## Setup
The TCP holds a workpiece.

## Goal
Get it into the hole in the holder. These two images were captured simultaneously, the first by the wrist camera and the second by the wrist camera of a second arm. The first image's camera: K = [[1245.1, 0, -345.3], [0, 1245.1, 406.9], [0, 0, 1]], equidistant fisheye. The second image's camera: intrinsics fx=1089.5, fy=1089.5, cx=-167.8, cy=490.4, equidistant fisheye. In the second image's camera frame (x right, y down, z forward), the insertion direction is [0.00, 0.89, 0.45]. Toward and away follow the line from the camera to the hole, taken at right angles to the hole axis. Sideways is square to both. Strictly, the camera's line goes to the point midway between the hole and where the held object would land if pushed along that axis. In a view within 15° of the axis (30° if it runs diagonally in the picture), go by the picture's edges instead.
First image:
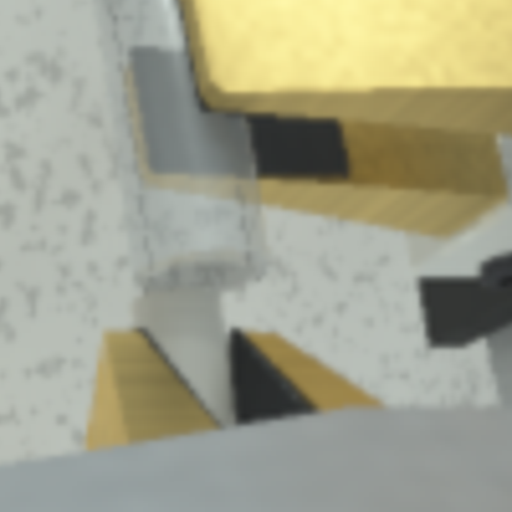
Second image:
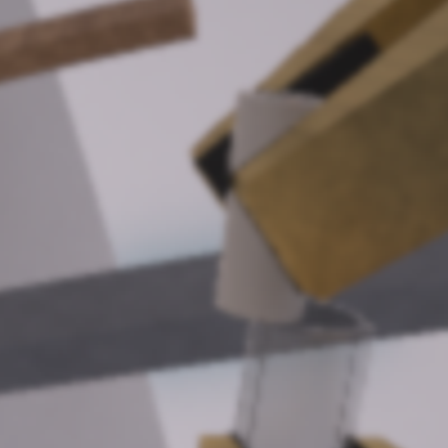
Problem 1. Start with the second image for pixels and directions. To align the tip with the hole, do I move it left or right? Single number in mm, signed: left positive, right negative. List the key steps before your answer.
Tip at (259, 308), hole at (314, 314)
Gap along the axis ≈ 0.2 mm
Pushed straight in, it lands at (258, 310)
Its miss has a component of 55.5 px left
Scale that way ≈ 13.72 px/mm
Offset = 55.5 / 13.72 = 4.0 mm
Final answer: -4.0
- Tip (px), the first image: (175, 300)
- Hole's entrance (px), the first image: (202, 278)
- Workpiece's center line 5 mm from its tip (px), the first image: (183, 373)
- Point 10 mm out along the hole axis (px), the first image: (218, 431)
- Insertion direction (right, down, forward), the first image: [-0.01, -0.98, 0.21]
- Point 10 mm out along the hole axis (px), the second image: (333, 178)
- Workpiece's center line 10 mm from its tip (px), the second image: (275, 169)
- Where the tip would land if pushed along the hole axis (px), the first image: (175, 298)

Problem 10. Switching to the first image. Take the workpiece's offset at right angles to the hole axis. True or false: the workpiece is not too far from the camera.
False
